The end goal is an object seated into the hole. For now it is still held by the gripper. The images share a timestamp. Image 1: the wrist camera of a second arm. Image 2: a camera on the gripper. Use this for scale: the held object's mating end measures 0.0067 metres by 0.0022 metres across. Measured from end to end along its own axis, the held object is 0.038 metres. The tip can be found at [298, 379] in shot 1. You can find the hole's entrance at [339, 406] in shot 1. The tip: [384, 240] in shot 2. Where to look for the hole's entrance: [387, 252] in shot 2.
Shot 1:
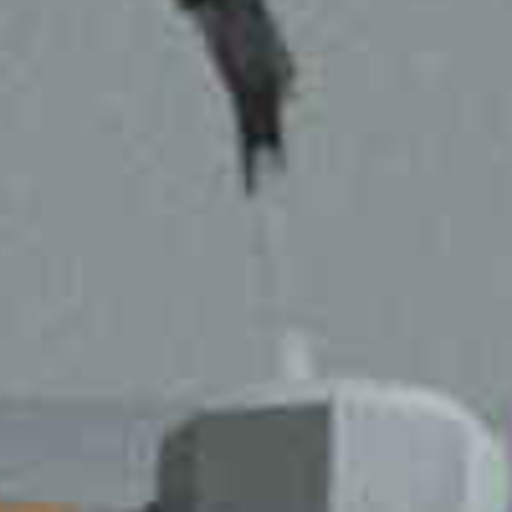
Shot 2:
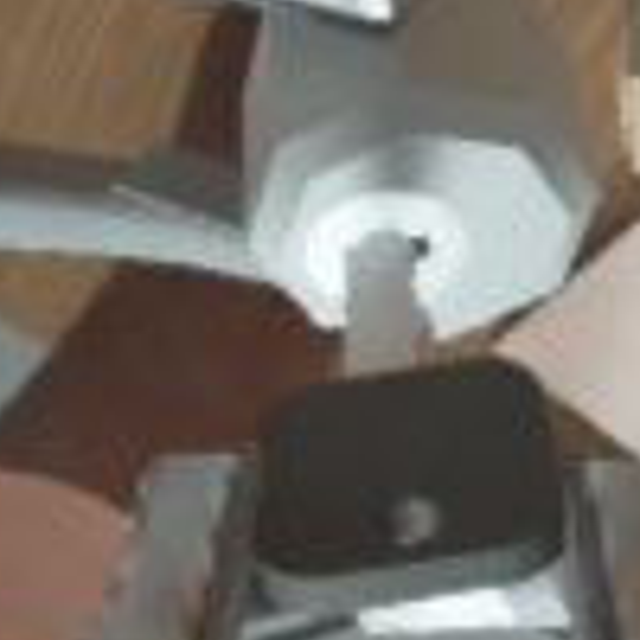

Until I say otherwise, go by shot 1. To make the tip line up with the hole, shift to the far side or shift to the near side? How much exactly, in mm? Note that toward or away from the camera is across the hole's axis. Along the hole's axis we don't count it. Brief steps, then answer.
Shot 1: tip at [298, 379], hole at [339, 406]
Shot 2: tip at [384, 240], hole at [387, 252]
Let g be the gap along the axis, d the offset away from shot 1's camera, and s the offset to the right in shot 1
s ≈ -3.4 mm
In shot 1 it looks 2.1 mm out along the axis: 0.97 g - 0.26 d = 2.1
In shot 2 it looks -0.1 mm across the axis (right is positive): 1.0 d + 0.07 s = -0.1
Solving: g = 2.2 mm, d = 0.1 mm
So: Near side, 0.1 mm

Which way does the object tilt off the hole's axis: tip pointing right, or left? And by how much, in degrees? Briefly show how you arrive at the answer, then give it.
Tip at [298, 379]
30 mm back along its center line: [245, 43]
If it were straight, that would be at [310, 39]
The difference has a component of 64.8 px left
At about 11.81 px/mm, that's 64.8 / 11.81 = 5.5 mm
Its rear end leans asin(5.5 / 30) = 11° that way, so its tip points right
So: Right, 11°

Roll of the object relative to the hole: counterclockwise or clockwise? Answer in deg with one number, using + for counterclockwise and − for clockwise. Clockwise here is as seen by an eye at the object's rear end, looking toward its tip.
1

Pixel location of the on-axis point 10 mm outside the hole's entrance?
[343, 288]

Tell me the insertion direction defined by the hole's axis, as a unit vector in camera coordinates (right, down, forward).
[-0.02, 0.97, -0.24]

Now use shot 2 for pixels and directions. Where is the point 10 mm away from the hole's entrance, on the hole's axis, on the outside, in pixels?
[397, 344]

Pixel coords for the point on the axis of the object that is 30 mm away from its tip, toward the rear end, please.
[408, 494]

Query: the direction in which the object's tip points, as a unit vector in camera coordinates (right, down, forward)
[-0.09, -0.60, 0.80]

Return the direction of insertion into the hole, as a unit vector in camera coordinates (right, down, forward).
[-0.11, -0.73, 0.67]

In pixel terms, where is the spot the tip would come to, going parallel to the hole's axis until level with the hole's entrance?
[382, 220]

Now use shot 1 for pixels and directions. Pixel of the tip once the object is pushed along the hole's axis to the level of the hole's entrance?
[297, 405]

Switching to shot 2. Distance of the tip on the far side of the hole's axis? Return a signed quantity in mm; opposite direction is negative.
-3.4

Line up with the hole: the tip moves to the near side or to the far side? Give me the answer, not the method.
Far side
